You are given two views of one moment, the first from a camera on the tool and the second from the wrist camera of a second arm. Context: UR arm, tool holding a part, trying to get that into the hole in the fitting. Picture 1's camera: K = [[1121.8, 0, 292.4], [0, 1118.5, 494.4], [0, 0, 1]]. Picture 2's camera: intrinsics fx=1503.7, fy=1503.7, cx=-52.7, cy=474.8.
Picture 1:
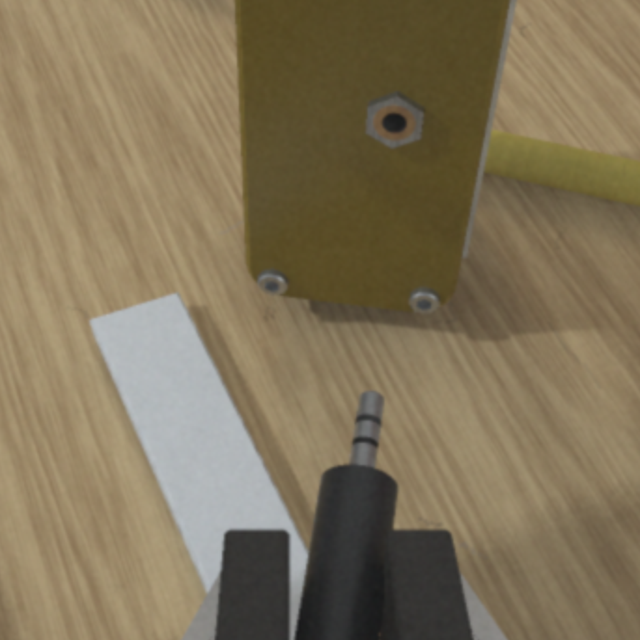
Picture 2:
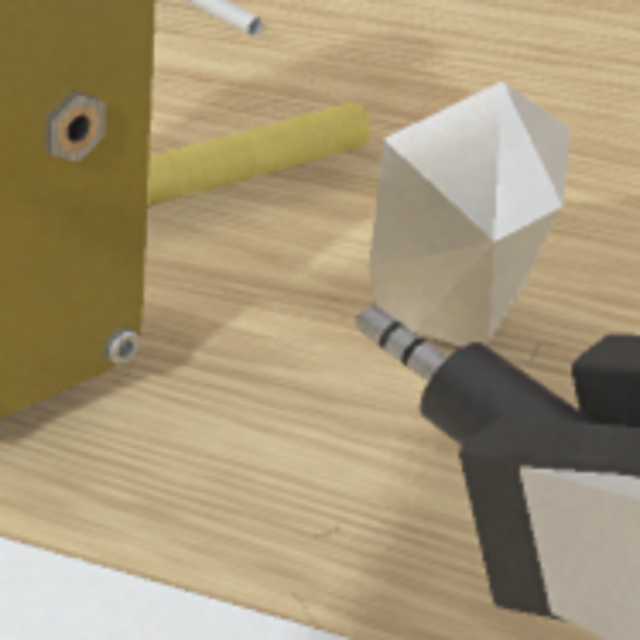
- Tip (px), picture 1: [372, 395]
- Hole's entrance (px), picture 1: [394, 123]
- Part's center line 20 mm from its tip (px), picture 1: [353, 525]
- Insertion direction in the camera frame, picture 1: [0.15, -0.84, 0.52]
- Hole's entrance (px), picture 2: [78, 128]
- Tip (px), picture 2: [364, 315]
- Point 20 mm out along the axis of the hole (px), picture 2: [170, 189]
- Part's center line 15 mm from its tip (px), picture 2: [461, 386]
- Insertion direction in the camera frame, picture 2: [-0.53, -0.53, 0.66]
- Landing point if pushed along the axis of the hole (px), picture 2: [94, 140]
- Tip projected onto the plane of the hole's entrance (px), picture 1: [410, 138]

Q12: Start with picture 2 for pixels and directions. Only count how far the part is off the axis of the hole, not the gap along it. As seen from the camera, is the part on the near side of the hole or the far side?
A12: far

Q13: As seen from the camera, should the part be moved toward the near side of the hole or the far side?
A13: near

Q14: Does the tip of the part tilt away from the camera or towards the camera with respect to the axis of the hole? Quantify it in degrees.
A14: 2 degrees towards

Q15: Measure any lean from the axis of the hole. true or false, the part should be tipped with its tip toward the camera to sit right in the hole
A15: false
